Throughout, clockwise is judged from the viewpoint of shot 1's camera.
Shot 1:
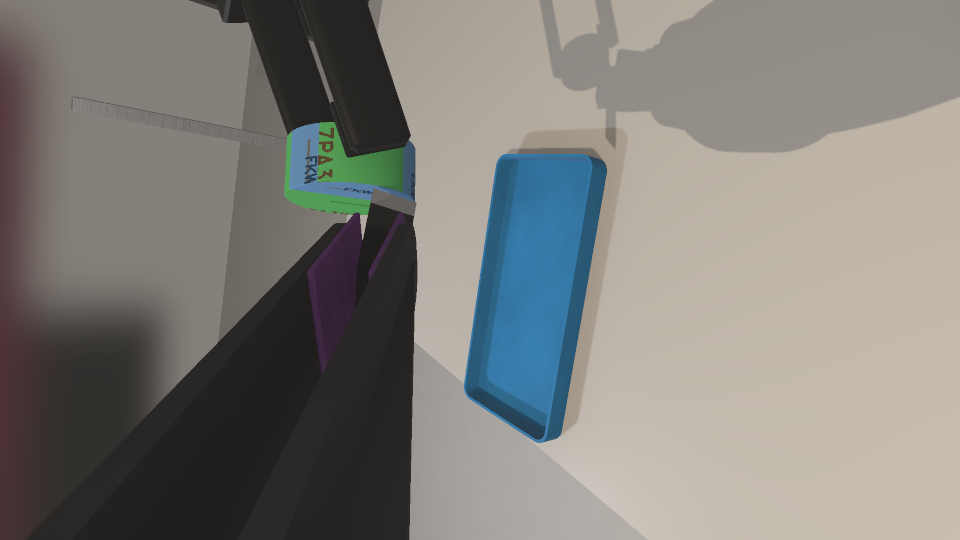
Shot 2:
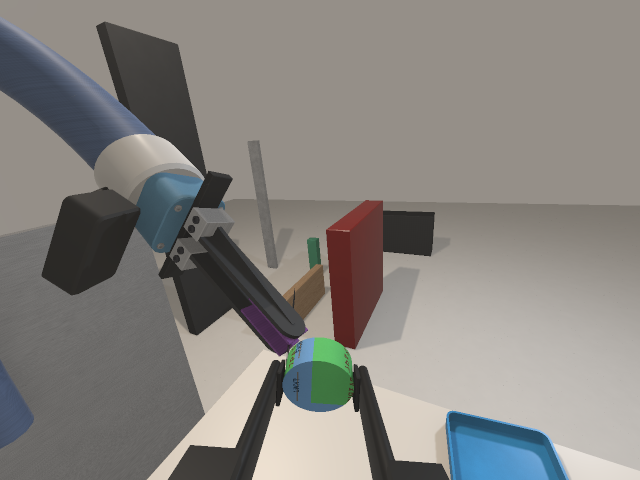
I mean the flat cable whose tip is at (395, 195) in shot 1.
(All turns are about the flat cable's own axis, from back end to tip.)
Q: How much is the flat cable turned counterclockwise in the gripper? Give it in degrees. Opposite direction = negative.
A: -29.8
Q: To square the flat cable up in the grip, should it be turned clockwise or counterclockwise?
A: counterclockwise
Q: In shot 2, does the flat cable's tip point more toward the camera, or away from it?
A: toward
